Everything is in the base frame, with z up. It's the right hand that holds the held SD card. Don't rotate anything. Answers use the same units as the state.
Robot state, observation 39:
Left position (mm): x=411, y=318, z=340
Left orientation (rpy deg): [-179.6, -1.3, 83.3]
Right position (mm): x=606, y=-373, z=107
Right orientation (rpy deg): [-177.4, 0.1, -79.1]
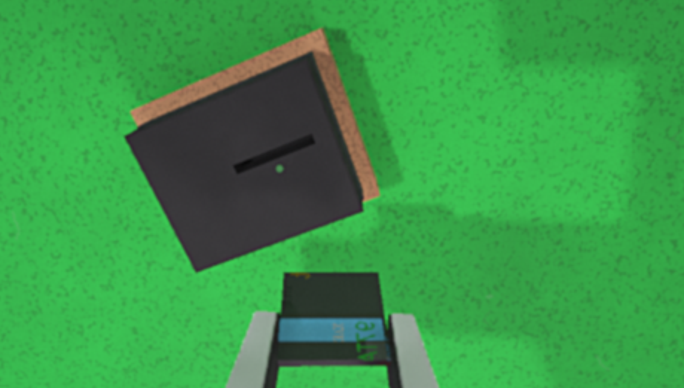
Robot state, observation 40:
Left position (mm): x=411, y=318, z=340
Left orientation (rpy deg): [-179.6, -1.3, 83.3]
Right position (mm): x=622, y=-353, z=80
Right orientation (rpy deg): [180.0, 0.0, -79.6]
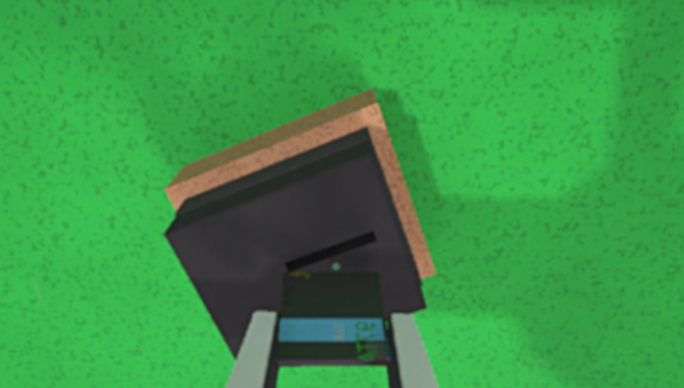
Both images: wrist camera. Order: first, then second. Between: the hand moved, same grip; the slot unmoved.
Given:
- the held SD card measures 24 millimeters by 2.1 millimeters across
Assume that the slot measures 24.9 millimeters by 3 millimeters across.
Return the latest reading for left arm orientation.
[-179.6, -1.3, 83.3]
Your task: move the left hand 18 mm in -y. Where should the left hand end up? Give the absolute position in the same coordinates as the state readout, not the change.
x=411, y=300, z=340
